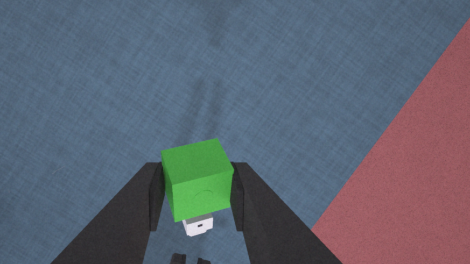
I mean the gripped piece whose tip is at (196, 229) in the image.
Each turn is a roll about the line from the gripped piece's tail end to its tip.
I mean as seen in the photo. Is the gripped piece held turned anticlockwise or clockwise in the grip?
anticlockwise
